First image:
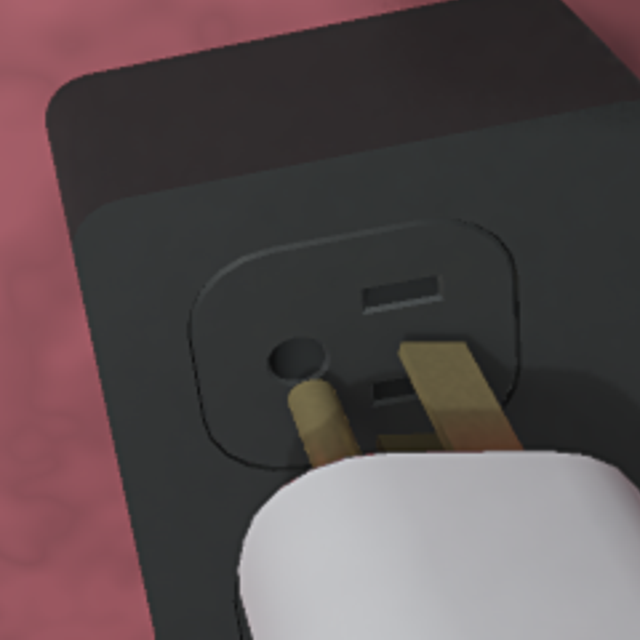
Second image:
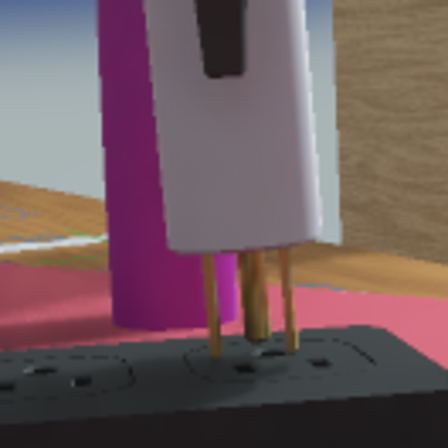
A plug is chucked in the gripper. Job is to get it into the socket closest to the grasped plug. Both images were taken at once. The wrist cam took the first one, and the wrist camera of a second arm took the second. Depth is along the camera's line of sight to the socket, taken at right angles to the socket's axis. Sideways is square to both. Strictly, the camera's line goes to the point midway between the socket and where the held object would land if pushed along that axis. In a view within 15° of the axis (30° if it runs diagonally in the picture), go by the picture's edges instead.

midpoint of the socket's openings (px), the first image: (355, 351)
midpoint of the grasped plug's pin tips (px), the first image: (367, 392)
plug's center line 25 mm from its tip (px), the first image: (462, 606)
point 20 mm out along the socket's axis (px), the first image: (425, 503)
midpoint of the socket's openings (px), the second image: (276, 359)
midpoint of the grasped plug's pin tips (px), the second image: (256, 346)
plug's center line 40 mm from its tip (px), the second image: (235, 110)
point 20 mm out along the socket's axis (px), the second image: (271, 242)
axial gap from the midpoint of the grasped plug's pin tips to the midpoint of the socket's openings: 2.5 mm
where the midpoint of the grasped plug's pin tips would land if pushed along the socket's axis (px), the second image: (257, 361)
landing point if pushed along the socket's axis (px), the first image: (359, 375)
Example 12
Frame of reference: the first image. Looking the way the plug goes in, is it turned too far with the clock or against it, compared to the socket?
With it
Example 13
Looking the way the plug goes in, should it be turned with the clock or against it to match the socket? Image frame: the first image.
Against it
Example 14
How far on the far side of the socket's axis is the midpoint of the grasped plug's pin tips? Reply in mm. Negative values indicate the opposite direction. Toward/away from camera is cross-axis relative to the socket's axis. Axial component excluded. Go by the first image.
3.3
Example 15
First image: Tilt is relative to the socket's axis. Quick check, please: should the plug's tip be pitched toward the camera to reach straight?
No
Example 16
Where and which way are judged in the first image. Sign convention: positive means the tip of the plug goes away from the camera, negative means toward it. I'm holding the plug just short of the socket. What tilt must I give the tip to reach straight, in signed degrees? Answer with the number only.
2.5
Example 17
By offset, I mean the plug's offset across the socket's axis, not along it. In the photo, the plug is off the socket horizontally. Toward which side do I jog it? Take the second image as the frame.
The right side
